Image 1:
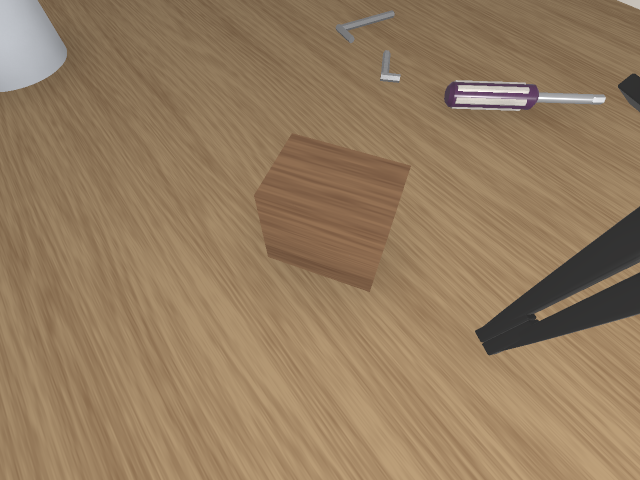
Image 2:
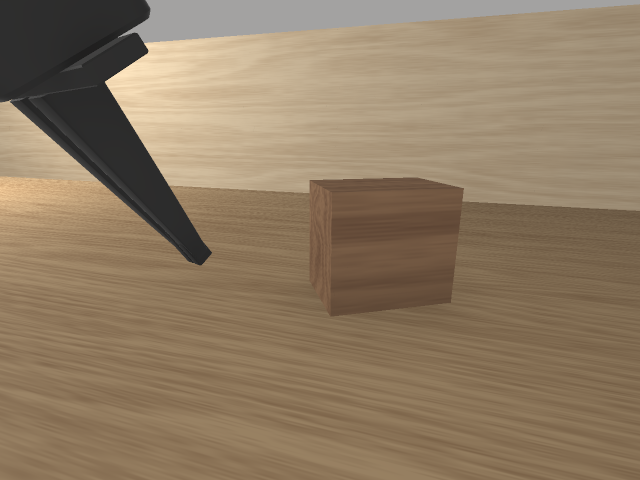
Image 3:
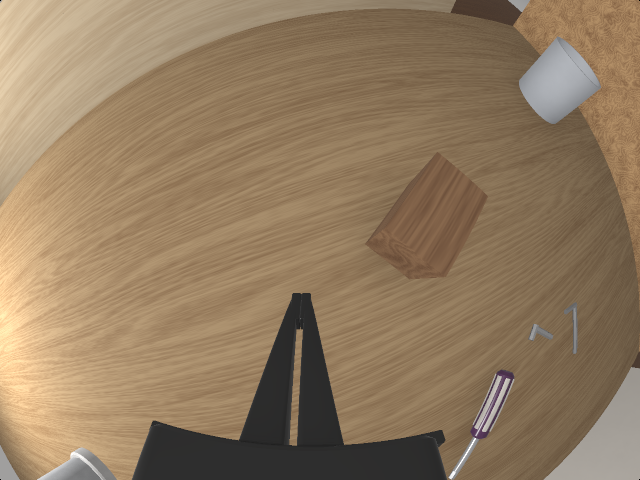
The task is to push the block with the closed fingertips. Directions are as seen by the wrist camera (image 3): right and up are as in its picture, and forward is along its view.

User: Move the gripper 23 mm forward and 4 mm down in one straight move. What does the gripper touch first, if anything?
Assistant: The table
